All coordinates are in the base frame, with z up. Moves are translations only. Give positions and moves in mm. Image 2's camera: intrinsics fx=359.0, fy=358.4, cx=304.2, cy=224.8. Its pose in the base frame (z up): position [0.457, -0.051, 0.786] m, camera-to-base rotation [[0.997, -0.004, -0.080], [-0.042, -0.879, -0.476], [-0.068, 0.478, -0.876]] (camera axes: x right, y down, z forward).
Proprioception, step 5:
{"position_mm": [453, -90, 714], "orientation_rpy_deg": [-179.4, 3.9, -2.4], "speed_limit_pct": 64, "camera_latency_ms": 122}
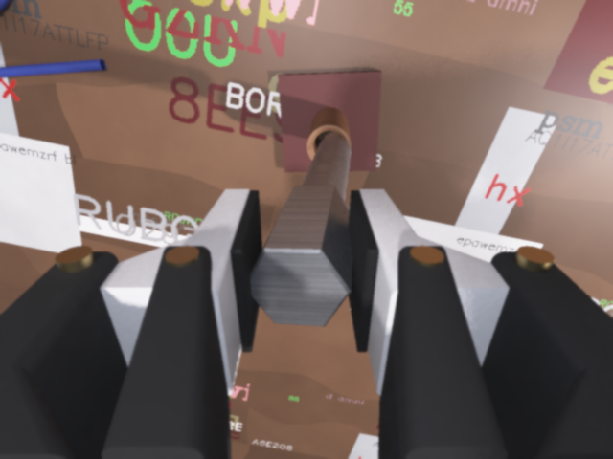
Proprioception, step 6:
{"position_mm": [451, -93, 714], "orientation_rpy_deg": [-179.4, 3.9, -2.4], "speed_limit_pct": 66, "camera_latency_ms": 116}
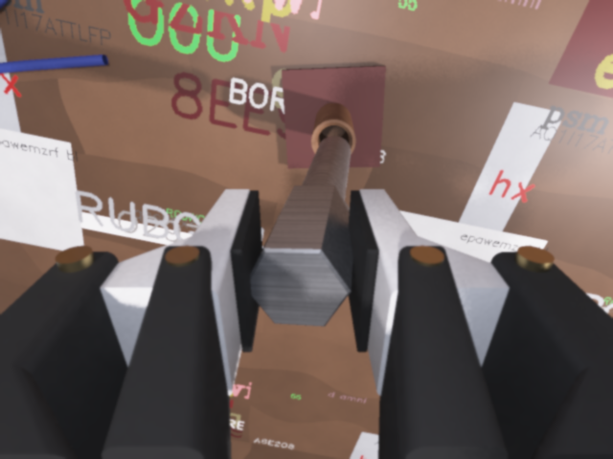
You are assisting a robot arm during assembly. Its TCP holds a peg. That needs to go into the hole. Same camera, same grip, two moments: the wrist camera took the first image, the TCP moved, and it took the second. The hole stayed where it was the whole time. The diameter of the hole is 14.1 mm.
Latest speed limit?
66%
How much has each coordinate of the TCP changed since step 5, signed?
[-2, -3, 0]
